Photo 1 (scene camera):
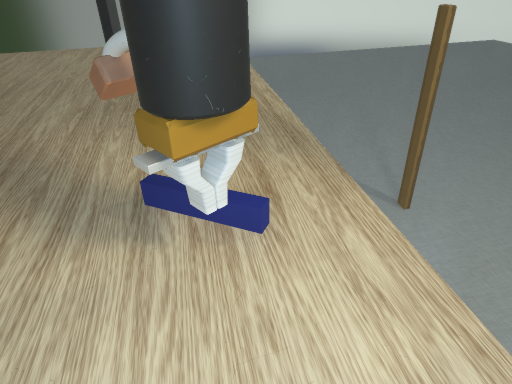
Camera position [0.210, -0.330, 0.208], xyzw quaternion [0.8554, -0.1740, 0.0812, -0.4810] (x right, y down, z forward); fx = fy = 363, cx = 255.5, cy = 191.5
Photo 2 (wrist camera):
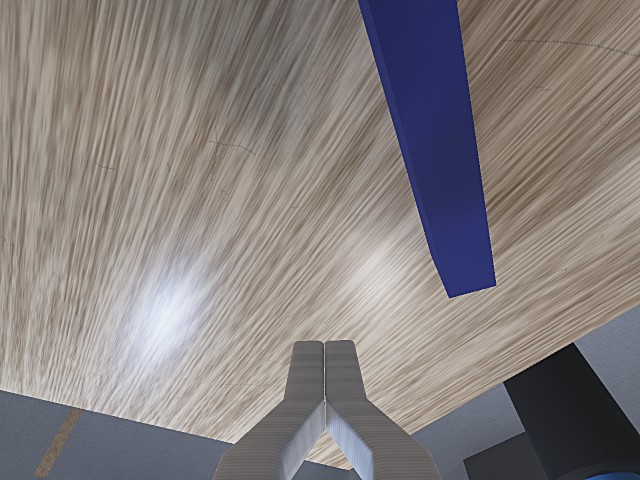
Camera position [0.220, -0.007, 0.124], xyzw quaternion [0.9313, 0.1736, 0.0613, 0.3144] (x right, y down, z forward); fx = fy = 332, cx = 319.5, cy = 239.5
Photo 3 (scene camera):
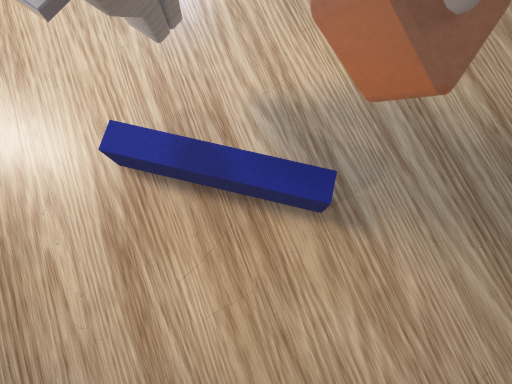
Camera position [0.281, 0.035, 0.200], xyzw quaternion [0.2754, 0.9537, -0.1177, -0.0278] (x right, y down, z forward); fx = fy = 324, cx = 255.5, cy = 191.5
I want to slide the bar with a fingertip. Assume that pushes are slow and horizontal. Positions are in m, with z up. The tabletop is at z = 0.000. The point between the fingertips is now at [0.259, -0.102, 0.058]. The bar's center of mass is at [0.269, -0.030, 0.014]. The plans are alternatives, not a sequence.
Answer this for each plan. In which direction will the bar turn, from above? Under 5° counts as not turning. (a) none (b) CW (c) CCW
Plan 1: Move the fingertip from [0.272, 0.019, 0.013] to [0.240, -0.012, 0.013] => c
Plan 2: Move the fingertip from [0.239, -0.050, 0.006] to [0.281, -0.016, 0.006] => b
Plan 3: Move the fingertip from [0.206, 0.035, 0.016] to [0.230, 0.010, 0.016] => a
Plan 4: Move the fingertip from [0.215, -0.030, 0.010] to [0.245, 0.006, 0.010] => b
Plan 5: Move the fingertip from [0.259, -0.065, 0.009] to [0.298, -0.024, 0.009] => c
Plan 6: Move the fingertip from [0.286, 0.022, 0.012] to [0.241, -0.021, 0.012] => c
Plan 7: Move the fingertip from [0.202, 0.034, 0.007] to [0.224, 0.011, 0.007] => a
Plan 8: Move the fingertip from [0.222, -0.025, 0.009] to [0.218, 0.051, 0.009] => b
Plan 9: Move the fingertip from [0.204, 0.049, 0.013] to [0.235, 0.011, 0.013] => a
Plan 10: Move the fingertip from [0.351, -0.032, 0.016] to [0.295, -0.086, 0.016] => b
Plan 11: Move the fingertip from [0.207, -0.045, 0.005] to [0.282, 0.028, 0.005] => b
